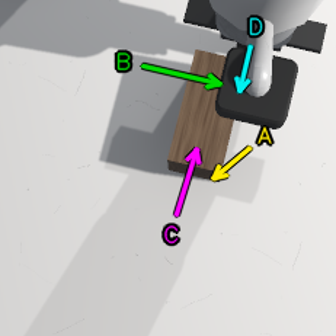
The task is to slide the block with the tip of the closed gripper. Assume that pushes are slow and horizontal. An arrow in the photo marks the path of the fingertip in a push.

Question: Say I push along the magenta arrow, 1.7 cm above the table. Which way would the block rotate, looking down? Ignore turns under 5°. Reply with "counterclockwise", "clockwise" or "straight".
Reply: straight
